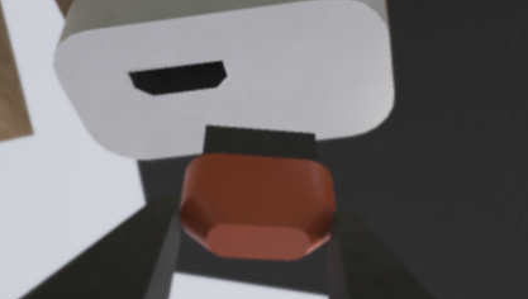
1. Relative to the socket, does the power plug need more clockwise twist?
No.
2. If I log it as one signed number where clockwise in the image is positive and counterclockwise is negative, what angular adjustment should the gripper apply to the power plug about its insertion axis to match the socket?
-16.0°
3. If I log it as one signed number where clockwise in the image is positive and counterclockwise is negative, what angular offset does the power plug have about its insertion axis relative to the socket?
16.0°
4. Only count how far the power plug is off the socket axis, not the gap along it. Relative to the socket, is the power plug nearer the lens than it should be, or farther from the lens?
Nearer
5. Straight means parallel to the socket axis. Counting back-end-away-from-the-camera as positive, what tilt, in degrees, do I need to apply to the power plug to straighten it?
12.0 degrees
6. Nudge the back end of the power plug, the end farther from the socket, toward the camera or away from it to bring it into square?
Away from it
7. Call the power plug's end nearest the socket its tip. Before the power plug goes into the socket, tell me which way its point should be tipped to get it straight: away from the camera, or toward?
Toward
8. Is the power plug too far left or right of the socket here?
right
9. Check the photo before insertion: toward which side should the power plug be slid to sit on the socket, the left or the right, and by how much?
The left, 18.5 mm
